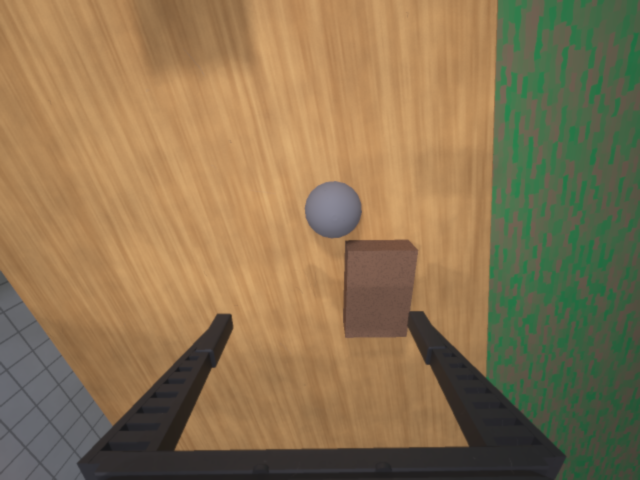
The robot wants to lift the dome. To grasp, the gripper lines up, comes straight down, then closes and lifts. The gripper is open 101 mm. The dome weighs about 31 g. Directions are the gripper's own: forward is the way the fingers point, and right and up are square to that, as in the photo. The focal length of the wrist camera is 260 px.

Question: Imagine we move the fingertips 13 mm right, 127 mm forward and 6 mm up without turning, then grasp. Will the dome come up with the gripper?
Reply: No.

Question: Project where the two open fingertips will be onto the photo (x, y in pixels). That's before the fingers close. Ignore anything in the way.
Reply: [283, 236] and [381, 235]

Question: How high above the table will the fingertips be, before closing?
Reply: 9 mm

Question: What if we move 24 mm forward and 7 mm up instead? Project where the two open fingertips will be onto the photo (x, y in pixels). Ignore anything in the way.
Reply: [242, 288] and [397, 286]

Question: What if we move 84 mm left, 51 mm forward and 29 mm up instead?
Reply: [132, 243] and [272, 241]

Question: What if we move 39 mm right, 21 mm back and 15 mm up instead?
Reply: [297, 322] and [505, 320]

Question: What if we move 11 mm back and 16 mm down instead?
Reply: [230, 357] and [410, 355]

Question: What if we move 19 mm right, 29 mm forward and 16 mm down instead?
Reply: [274, 312] and [418, 310]

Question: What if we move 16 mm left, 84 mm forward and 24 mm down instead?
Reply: [246, 283] and [357, 282]

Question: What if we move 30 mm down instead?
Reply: [239, 360] and [402, 358]

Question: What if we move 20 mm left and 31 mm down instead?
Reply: [206, 362] and [369, 360]
